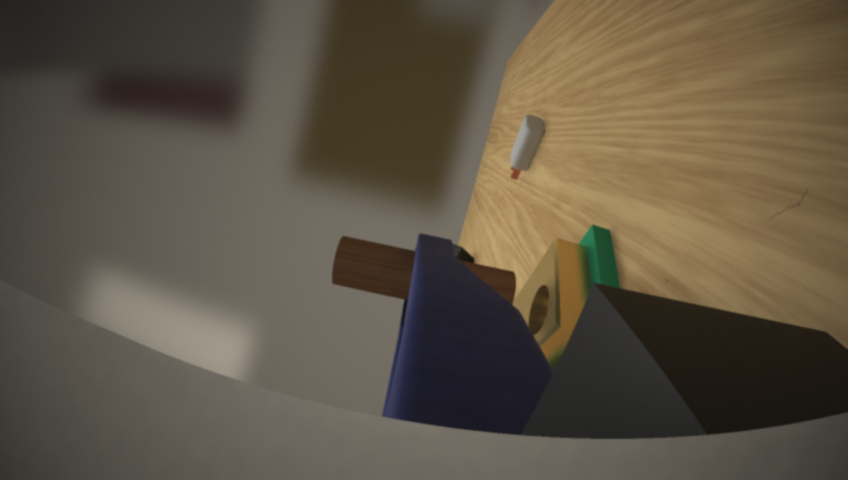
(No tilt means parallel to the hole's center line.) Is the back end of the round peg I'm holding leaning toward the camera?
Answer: Yes.
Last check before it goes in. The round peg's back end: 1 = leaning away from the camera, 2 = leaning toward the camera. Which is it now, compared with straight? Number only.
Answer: 2
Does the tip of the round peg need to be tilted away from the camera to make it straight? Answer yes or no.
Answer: no
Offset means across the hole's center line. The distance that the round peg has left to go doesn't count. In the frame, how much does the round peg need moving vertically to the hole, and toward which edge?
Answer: 2.9 mm, toward the bottom edge
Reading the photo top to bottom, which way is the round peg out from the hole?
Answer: Toward the top
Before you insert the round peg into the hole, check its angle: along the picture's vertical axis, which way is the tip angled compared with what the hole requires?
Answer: Up
